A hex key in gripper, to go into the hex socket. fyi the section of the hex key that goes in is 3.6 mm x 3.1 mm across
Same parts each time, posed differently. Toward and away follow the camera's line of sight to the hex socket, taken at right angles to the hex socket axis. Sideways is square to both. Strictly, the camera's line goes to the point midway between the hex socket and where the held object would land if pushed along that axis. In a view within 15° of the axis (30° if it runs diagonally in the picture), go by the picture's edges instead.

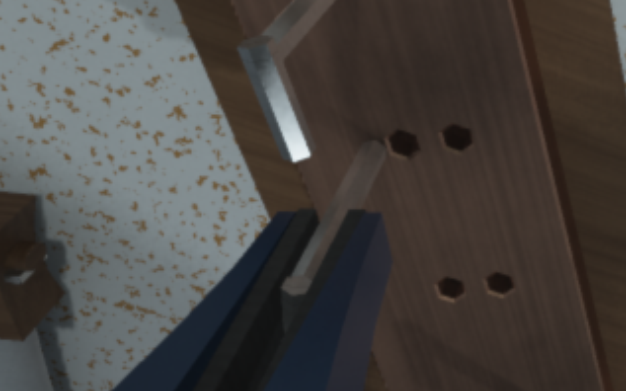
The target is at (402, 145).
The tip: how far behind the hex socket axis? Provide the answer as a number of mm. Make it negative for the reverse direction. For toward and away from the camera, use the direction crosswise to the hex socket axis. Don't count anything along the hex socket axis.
2
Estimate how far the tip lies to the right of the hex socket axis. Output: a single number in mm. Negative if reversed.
-3
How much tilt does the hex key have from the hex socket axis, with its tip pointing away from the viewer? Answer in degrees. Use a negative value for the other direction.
-2
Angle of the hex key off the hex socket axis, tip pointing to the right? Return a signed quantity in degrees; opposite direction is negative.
-1

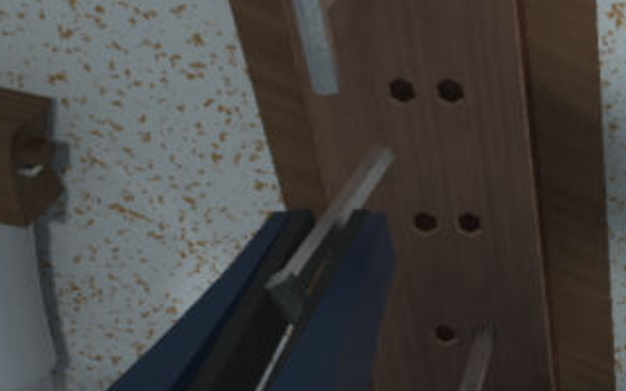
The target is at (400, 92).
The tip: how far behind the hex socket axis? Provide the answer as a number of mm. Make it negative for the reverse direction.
-3
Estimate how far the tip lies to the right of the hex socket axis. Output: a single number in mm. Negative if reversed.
2
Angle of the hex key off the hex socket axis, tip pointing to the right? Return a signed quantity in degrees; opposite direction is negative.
4

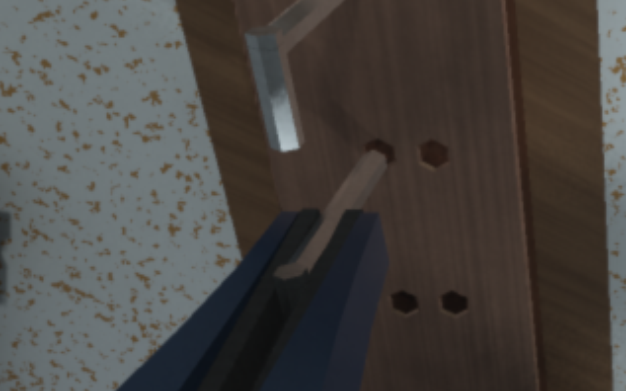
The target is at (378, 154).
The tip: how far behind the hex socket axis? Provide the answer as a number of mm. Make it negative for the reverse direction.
0
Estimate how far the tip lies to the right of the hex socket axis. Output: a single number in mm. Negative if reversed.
0
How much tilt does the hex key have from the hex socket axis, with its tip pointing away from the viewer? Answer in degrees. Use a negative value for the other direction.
0

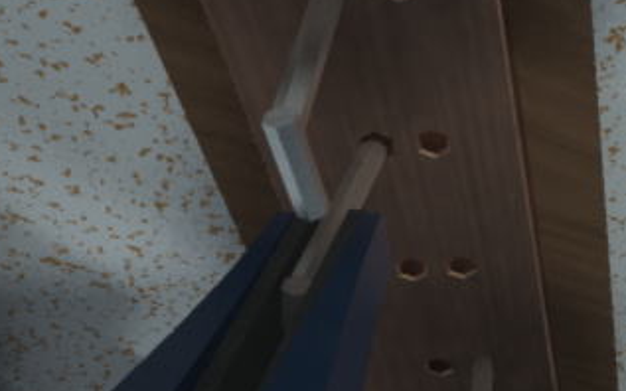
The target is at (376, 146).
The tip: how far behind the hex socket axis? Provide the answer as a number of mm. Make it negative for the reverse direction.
0
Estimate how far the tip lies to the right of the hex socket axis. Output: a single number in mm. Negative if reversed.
0
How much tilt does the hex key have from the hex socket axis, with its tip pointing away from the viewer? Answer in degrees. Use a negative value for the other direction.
7
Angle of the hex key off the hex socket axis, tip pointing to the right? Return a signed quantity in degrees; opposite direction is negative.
8
